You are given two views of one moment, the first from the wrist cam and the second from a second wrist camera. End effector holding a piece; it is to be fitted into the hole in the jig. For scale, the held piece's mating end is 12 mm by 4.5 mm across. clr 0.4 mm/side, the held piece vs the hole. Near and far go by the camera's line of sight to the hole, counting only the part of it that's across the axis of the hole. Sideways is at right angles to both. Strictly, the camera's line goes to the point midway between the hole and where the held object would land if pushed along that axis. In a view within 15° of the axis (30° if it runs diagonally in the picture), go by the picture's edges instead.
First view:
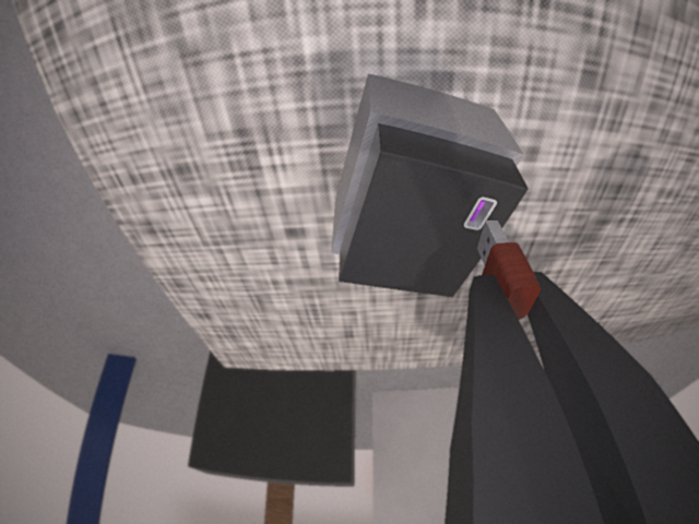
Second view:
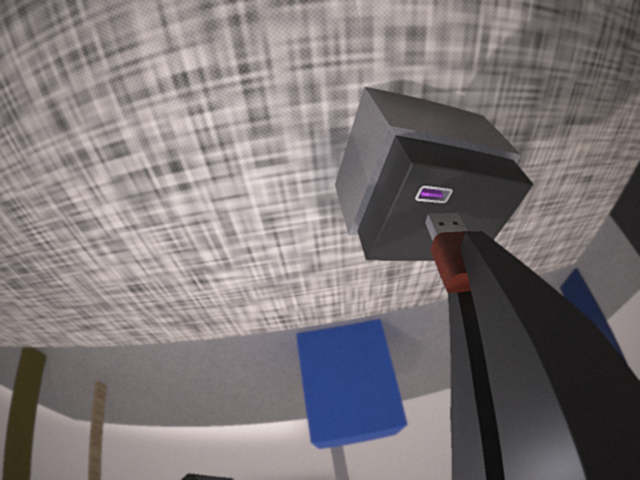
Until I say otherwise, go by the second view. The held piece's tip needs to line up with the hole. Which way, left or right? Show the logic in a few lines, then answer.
Tip at [441, 217], hole at [434, 194]
Gap along the axis ≈ 11.4 mm
Pushed straight in, it lands at [430, 196]
Its miss has a component of 4.2 px left
Scale that way ≈ 2.6 px/mm
Offset = 4.2 / 2.6 = 1.6 mm
=> right
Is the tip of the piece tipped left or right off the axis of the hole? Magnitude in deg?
right, 2°
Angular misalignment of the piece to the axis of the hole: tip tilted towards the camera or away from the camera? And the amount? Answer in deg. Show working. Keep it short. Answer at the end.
Tip at [441, 217]
20 mm back along its center line: [460, 259]
If it were straight, that would be at [464, 261]
The difference has a component of 3.3 px towards the camera
At about 1.51 px/mm, that's 3.3 / 1.51 = 2.2 mm
Its rear end leans asin(2.2 / 20) = 6° that way, so its tip points away from the camera
=> away, 6°
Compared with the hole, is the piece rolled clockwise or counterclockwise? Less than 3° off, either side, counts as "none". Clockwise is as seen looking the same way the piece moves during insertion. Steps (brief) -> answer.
Across its tip, its midline runs from [426, 218] to [456, 216]
Matched to the hole, that would run from [427, 215] to [455, 219]
So it's rolled about 13° counterclockwise
=> counterclockwise
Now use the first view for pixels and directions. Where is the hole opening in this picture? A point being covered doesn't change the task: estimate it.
[480, 214]
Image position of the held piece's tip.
[487, 234]
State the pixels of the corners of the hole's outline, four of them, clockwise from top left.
[481, 199], [494, 202], [478, 228], [465, 225]
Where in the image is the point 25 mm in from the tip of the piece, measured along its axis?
[514, 292]
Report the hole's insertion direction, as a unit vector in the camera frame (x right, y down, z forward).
[0.01, -0.75, 0.66]
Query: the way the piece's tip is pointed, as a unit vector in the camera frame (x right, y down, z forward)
[-0.06, -0.69, 0.72]
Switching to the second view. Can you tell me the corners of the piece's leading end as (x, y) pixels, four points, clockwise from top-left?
[427, 213], [458, 212], [455, 221], [425, 223]
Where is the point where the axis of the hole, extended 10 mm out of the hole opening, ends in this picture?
[444, 213]
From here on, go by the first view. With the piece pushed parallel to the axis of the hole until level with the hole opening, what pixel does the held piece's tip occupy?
[479, 210]
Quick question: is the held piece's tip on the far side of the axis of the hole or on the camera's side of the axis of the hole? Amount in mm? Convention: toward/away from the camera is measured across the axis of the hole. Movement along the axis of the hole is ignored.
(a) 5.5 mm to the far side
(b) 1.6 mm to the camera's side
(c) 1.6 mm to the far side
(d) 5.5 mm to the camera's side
b
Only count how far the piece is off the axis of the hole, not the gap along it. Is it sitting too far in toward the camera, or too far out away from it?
Too far in toward the camera
